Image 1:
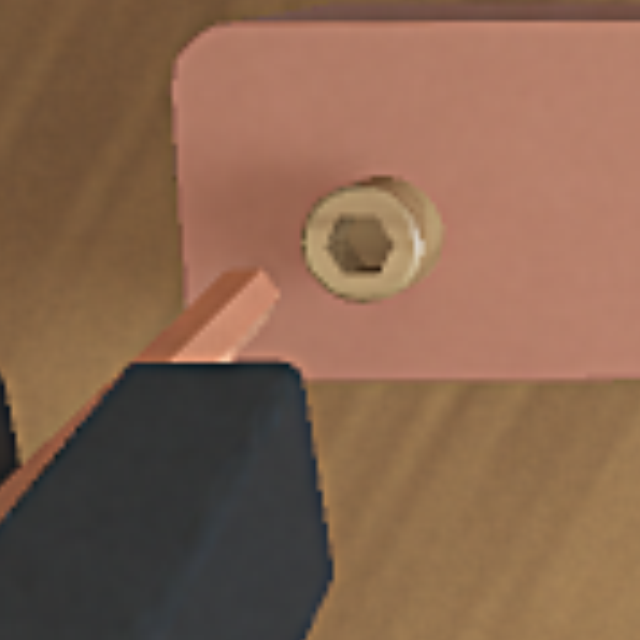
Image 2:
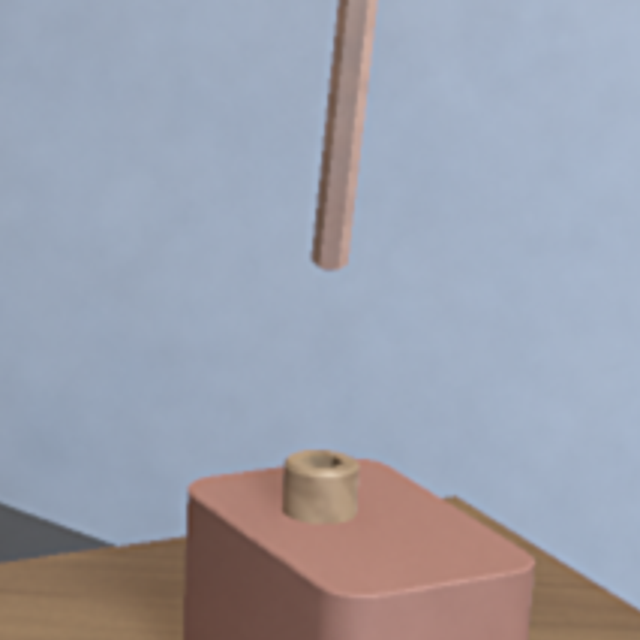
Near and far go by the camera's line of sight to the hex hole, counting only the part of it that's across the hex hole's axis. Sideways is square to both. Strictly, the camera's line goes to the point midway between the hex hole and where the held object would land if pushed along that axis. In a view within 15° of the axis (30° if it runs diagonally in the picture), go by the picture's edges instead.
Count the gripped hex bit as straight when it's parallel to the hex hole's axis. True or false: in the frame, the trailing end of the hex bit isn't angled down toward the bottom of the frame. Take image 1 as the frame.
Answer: False
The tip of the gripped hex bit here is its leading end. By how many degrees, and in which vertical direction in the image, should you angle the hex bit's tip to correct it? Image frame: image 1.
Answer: 5° down
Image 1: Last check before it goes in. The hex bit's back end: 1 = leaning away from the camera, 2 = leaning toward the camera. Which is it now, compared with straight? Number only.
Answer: 2
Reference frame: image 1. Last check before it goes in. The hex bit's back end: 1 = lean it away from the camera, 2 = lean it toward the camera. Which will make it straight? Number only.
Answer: 1
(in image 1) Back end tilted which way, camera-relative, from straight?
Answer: Toward the camera.
